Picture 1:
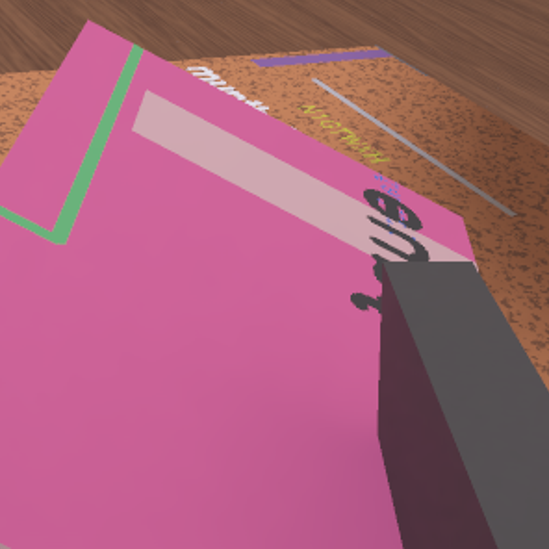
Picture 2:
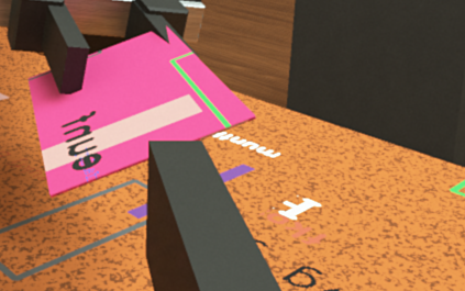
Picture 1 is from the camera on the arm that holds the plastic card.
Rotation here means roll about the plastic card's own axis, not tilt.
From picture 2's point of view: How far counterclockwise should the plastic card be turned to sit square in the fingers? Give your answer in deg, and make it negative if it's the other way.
-28
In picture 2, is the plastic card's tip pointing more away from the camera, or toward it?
toward
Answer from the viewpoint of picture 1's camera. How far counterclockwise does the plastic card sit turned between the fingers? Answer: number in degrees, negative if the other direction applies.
-28
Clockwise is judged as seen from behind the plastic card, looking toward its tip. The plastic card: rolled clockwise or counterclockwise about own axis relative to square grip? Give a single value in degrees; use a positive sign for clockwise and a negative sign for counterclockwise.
28
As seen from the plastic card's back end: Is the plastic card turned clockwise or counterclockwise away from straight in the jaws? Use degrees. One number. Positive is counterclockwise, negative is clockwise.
-28
